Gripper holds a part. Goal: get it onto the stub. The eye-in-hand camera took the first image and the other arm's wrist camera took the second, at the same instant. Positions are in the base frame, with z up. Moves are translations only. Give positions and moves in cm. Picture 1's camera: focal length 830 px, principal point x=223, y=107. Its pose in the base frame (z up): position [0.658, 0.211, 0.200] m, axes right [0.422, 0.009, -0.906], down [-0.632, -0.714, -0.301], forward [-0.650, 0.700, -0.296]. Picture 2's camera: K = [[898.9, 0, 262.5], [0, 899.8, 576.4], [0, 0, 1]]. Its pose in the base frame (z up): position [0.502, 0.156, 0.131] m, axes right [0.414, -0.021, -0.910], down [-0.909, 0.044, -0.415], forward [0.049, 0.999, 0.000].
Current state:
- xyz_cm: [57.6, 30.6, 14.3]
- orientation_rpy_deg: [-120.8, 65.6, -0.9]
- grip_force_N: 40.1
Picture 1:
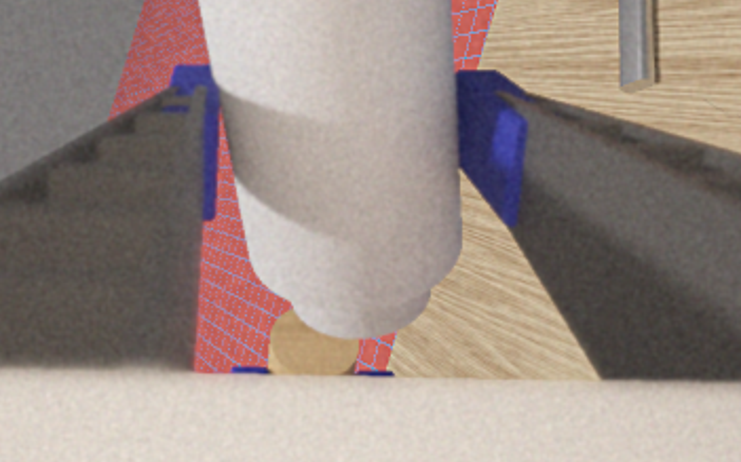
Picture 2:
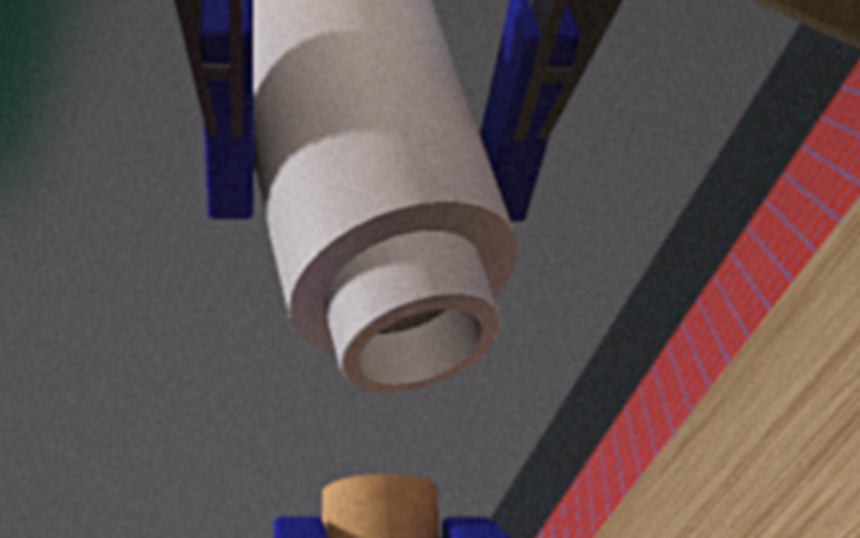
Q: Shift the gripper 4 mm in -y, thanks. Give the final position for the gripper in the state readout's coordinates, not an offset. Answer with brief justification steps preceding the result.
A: Now at [57.6, 30.6, 14.3]
Move by [0.0, -0.4, 0.0]
x: 57.6 + 0.0 = 57.6
y: 30.6 - 0.4 = 30.2
z: 14.3 + 0.0 = 14.3
Answer: [57.6, 30.2, 14.3]
